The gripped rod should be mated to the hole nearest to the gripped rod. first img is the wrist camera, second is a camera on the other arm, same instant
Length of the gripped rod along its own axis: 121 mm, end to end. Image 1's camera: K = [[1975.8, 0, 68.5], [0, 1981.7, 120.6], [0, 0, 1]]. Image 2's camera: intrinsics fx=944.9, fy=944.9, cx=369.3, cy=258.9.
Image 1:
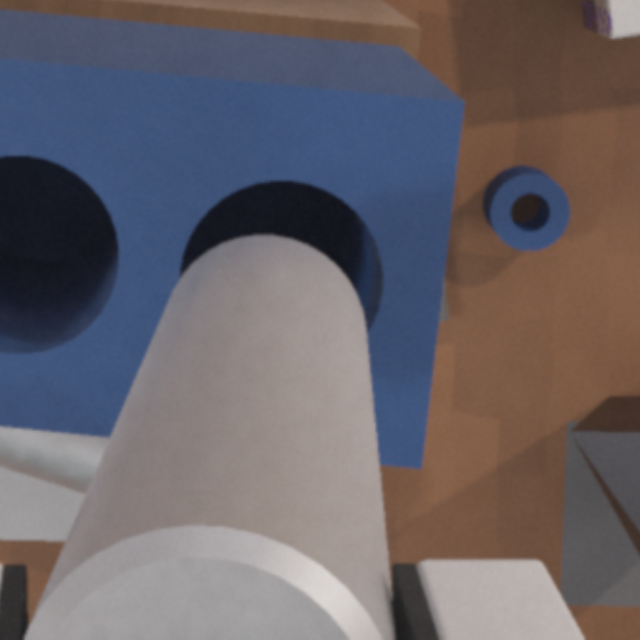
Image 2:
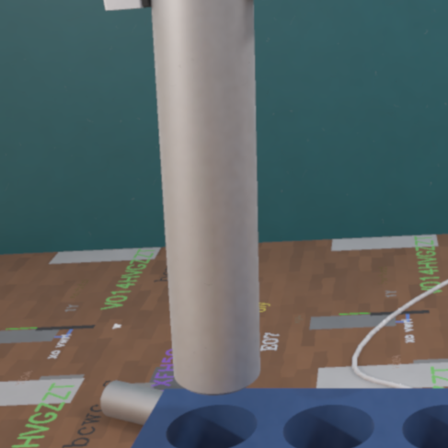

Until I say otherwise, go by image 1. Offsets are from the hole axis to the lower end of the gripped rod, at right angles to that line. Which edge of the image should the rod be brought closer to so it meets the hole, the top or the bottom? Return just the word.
top
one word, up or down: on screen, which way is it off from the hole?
down
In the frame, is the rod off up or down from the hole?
down
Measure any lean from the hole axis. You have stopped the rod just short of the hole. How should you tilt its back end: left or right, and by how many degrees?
Right, 5°
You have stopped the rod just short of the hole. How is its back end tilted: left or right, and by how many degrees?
Left, 5°
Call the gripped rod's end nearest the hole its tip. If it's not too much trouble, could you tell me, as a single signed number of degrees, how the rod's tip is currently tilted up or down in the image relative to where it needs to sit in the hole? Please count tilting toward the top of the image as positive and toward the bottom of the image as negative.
-2°
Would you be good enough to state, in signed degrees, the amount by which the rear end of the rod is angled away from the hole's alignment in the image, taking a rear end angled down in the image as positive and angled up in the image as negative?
-2°
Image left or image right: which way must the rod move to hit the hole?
Image right
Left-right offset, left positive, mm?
2.8 mm
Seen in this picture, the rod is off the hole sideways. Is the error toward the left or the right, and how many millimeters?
Toward the left, 2.8 mm
